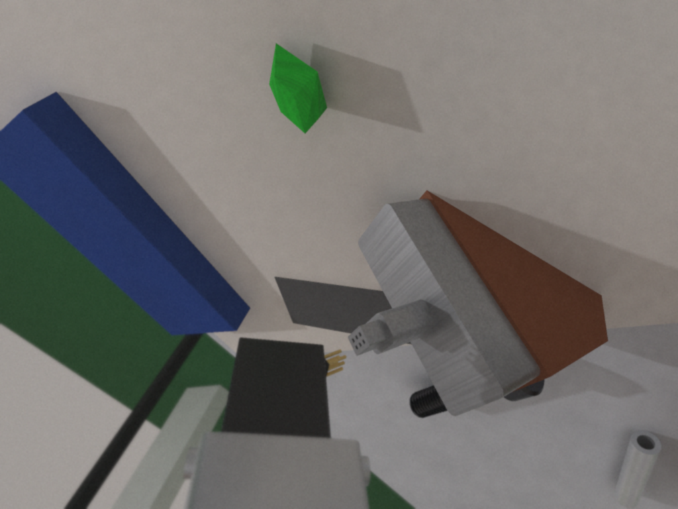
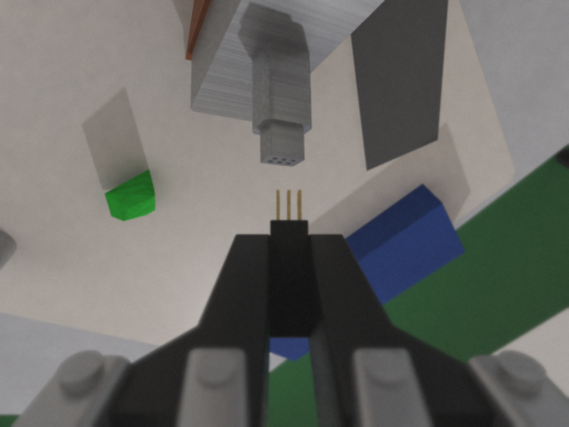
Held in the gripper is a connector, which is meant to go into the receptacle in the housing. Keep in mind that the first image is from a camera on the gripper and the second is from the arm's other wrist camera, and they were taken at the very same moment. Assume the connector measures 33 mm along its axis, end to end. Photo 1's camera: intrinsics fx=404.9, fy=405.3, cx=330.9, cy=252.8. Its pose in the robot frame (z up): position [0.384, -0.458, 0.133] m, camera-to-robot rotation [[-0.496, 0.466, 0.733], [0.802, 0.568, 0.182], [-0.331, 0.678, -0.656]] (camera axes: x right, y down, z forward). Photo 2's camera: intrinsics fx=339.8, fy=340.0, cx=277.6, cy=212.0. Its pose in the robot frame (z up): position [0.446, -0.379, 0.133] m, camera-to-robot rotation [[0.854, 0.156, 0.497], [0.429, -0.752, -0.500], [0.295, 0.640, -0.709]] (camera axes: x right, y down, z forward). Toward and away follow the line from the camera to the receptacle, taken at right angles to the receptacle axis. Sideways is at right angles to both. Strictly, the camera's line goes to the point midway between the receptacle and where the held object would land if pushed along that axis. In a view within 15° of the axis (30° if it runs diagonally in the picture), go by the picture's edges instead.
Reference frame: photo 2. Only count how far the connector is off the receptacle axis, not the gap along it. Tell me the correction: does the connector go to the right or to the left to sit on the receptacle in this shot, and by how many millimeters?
To the left, 1.4 millimeters

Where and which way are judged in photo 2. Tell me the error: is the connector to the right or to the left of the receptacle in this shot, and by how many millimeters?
To the right, 1.4 millimeters

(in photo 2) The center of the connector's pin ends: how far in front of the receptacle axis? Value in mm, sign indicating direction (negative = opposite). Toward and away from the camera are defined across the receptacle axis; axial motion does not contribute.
3.4

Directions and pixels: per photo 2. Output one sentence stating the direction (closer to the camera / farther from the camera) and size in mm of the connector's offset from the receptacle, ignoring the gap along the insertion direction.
The connector is 3.4 mm closer to the camera.

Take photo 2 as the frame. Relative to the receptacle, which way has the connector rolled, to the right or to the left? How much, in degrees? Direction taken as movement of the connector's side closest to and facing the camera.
Left, 25 deg

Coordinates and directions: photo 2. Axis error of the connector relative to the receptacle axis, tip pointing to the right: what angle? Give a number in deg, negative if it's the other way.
1

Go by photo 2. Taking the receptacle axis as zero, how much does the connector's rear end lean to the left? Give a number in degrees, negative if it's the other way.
1

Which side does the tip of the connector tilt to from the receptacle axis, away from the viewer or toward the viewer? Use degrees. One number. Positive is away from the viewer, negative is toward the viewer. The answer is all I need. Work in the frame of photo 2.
1
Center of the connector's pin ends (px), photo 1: (341, 359)
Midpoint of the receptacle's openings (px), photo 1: (358, 341)
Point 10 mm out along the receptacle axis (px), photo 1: (332, 350)
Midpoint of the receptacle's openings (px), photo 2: (282, 161)
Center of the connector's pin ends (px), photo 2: (288, 191)
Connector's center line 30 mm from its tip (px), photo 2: (289, 322)
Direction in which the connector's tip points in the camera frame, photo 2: [0.00, -0.99, 0.17]
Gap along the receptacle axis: 8.5 mm
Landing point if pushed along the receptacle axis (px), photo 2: (287, 157)
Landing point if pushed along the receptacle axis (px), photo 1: (363, 351)
